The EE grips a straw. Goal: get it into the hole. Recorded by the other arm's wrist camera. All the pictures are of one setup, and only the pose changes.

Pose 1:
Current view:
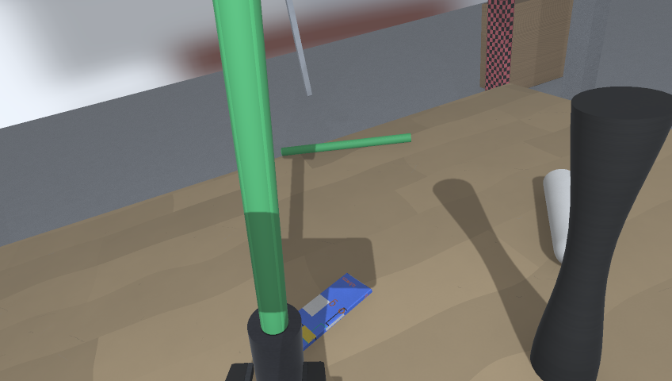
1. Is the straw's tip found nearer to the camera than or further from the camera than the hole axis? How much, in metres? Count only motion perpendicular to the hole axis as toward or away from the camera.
0.0000 m
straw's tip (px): x=274, y=322
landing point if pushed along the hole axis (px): x=274, y=323
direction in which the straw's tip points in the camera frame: [-0.01, 0.84, 0.54]

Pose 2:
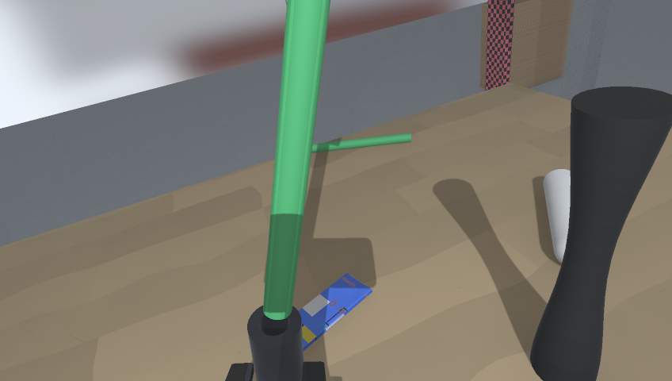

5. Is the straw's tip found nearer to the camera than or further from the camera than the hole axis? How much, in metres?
nearer, 0.0007 m
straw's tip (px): x=277, y=308
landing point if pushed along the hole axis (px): x=279, y=323
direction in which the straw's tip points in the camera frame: [-0.15, 0.88, 0.46]

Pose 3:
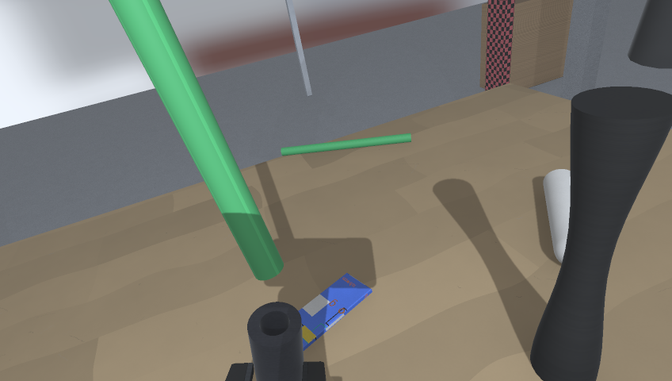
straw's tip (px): x=269, y=269
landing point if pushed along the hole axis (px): x=275, y=322
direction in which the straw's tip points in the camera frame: [0.29, 0.84, 0.46]

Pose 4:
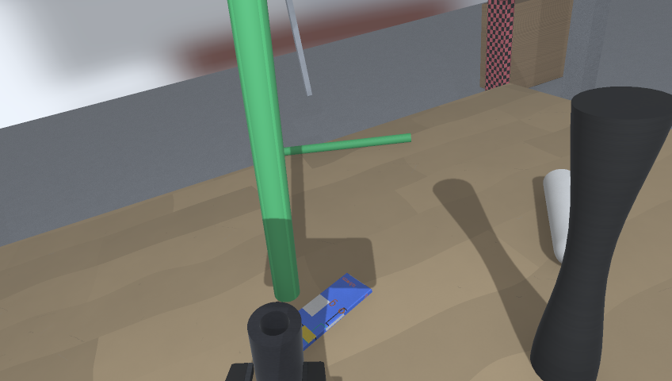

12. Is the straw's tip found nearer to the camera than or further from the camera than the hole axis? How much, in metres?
further, 0.0129 m
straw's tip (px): x=287, y=292
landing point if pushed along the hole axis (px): x=287, y=293
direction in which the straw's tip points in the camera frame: [0.04, 0.86, 0.50]
